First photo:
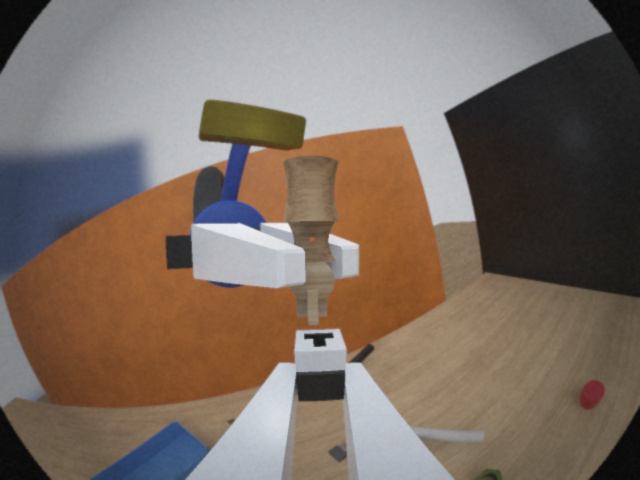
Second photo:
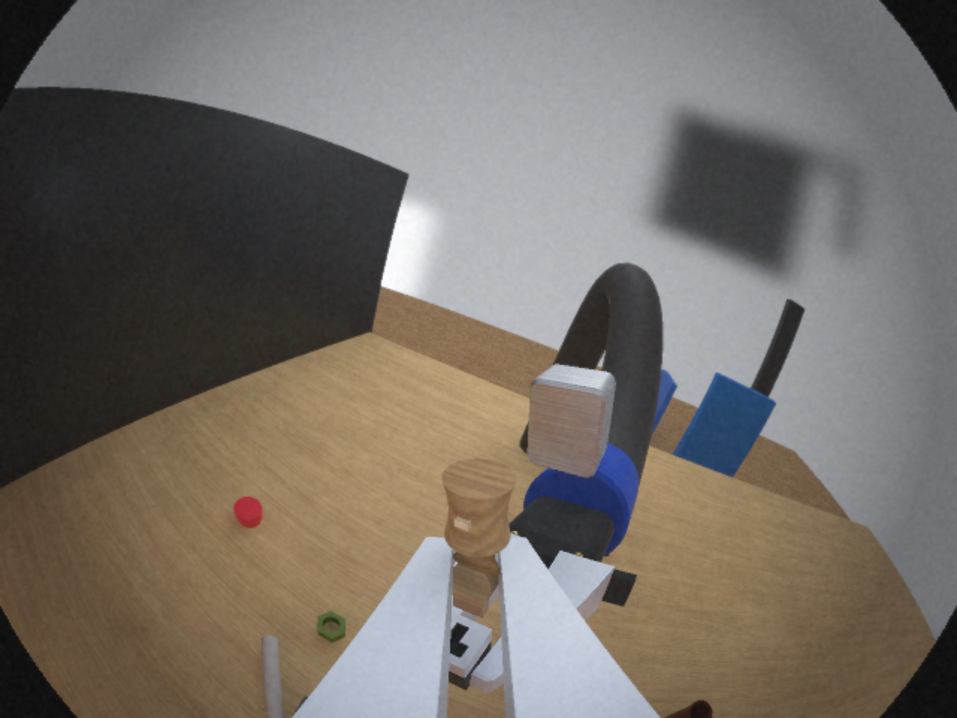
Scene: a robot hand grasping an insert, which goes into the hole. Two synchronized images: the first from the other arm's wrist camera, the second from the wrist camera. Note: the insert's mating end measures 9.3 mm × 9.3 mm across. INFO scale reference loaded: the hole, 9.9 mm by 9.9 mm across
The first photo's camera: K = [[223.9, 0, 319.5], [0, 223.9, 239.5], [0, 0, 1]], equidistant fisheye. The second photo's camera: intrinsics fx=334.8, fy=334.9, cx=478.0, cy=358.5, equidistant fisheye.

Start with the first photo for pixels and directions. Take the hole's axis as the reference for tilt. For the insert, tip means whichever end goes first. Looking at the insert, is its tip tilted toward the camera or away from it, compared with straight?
away
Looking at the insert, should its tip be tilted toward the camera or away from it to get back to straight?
toward
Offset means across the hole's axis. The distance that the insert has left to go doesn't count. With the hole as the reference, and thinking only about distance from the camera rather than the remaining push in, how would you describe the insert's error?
Closer to the camera than the target
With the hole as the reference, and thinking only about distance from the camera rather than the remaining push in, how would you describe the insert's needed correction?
Further from the camera
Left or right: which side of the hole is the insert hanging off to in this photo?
left
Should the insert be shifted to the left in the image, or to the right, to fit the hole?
It should be shifted to the right.
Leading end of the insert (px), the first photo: (312, 318)
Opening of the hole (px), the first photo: (319, 339)
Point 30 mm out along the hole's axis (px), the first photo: (317, 256)
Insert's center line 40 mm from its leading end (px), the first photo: (310, 183)
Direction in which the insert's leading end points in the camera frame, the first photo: [0.01, 1.00, 0.07]
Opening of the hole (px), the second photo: (454, 637)
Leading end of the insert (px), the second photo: (475, 602)
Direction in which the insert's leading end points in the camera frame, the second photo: [-0.02, 0.97, 0.23]
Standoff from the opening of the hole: 12 mm
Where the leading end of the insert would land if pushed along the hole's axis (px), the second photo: (475, 620)
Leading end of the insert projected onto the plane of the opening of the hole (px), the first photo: (313, 351)
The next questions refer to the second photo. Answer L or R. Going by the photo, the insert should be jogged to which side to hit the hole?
L
